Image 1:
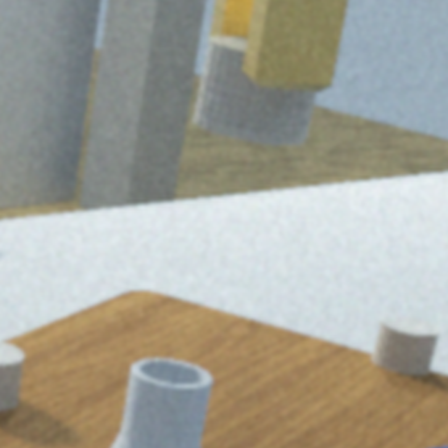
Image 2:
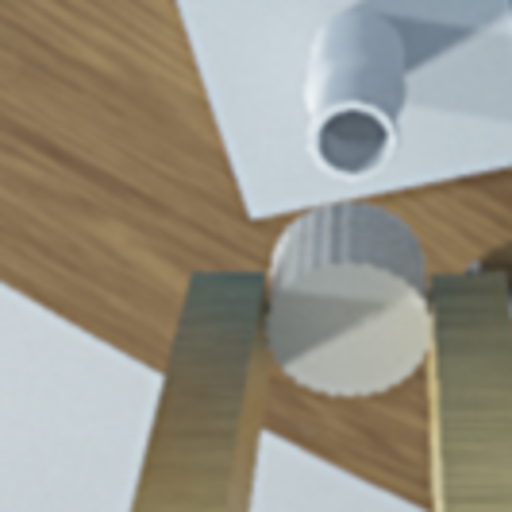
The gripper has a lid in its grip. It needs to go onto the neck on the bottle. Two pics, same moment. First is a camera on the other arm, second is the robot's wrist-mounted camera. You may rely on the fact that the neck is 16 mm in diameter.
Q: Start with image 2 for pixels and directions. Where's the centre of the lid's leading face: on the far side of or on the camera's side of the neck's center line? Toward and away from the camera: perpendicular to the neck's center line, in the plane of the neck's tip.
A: camera's side
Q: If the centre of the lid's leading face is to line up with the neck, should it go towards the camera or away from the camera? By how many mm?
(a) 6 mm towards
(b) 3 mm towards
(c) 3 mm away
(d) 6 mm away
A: d
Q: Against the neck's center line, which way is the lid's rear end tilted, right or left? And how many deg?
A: right, 1°
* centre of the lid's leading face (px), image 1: [249, 130]
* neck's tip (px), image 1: [172, 372]
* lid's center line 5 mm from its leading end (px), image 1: [255, 102]
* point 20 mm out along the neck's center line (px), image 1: [189, 274]
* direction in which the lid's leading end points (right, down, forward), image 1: [-0.15, 0.88, 0.45]
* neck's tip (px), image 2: [353, 142]
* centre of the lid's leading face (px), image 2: [349, 267]
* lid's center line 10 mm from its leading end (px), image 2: [348, 311]
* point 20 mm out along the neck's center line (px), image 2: [350, 200]
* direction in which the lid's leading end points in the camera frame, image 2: [-0.03, -0.47, 0.88]
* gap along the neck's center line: 48 mm
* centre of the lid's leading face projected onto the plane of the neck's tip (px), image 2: [356, 110]
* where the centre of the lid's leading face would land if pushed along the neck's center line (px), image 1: [203, 376]
